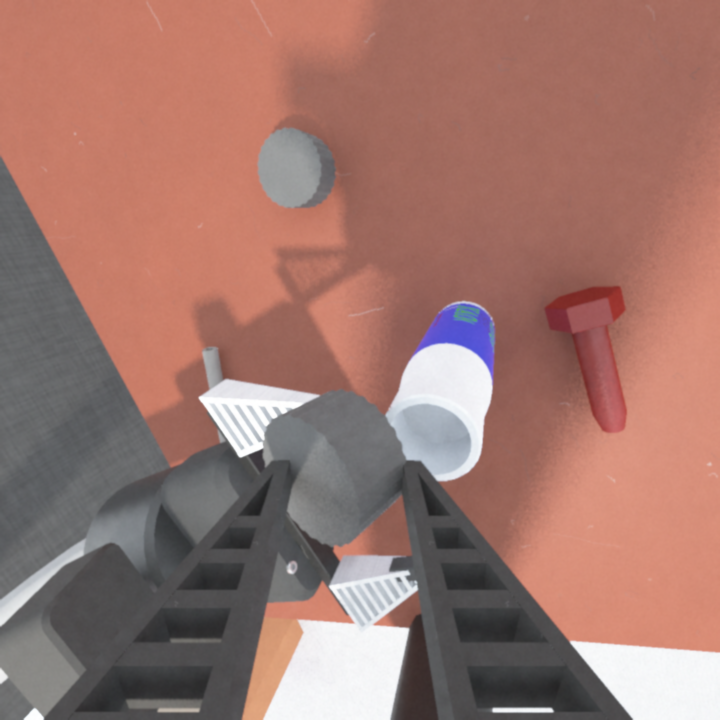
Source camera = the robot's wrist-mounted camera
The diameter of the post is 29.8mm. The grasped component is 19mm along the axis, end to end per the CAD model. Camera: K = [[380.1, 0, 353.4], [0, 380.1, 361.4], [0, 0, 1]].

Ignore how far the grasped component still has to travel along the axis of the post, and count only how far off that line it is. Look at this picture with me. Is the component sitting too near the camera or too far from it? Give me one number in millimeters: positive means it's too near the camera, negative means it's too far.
-8.0 mm
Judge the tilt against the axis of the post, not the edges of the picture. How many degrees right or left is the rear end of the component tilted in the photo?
20° left.
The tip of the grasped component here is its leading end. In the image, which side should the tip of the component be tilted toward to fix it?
Left
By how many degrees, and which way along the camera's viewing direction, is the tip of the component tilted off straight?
7° toward the camera
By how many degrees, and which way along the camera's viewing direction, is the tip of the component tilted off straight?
7° toward the camera
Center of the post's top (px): [428, 440]
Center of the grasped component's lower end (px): [354, 448]
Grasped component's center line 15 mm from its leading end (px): [318, 473]
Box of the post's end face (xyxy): [383, 397, 478, 480]
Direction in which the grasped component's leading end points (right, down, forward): [0.66, -0.28, 0.70]
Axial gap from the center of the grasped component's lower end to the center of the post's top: 9.1 mm
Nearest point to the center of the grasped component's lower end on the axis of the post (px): [423, 457]
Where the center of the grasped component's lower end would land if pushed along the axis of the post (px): [364, 432]
